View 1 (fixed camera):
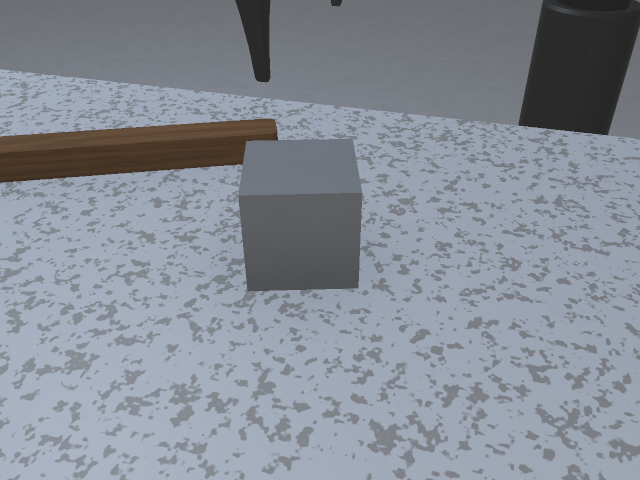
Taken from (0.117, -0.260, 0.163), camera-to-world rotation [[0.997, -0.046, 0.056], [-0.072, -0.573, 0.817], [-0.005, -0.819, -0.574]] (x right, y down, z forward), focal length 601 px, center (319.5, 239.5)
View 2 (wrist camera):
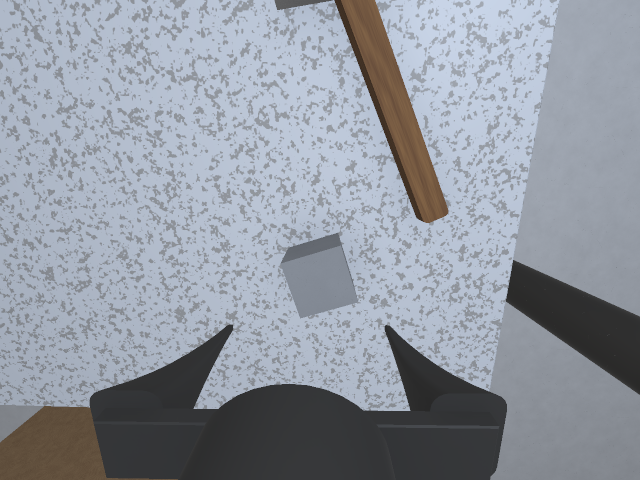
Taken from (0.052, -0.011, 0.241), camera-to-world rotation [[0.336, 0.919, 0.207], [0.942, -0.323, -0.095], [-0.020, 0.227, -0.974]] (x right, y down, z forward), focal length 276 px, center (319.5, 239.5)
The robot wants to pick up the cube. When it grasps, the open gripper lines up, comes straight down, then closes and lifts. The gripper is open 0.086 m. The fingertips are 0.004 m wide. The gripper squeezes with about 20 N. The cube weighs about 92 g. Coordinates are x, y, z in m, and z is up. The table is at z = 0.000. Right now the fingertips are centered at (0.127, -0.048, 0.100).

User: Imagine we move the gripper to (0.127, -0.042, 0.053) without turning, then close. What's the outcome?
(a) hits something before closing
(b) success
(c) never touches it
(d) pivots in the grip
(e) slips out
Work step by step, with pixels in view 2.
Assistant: Open fingertips: (261, 290) and (378, 290)
Their height above the table: 0.053 m
Way in: clear.
Between the pads: nothing. They close 0.007 m short of it.
Answer: c

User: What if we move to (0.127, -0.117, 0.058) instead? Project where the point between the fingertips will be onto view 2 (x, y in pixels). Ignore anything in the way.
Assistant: (223, 324)

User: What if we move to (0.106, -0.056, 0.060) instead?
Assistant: (289, 273)

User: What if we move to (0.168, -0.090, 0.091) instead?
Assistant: (269, 392)

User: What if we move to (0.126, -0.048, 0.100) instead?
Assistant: (307, 325)
